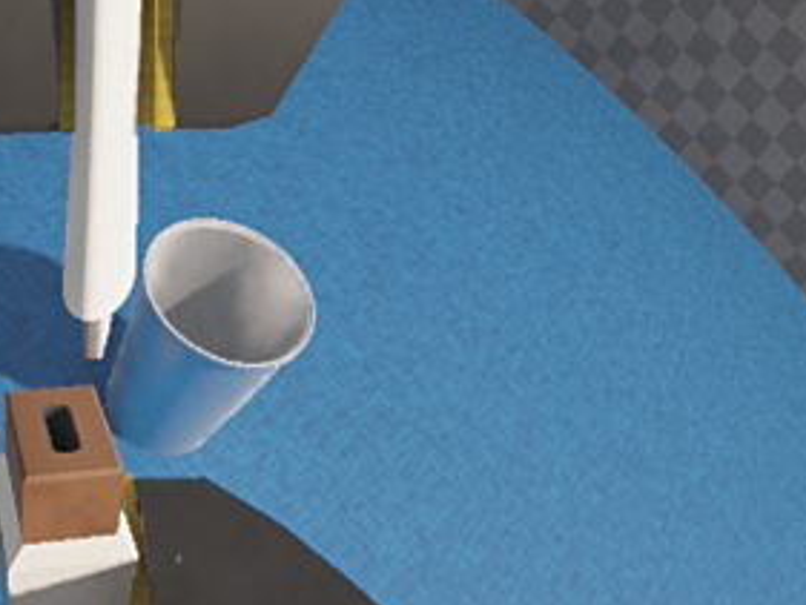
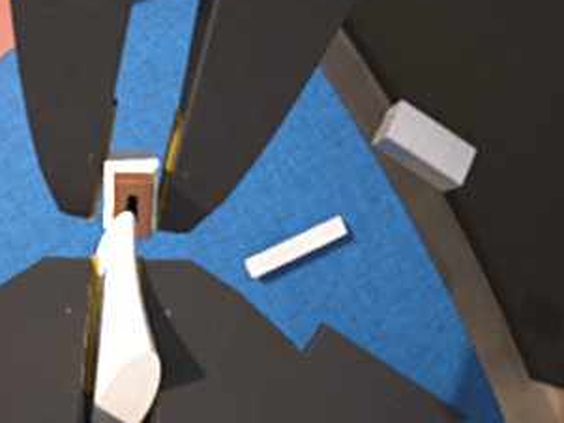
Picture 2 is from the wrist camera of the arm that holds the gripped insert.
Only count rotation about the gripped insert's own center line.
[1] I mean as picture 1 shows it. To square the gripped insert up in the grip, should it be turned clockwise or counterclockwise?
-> Counterclockwise
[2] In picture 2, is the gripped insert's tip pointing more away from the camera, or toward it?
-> Away
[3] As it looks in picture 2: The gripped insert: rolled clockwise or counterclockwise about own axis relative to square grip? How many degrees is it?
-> Clockwise, 21 degrees
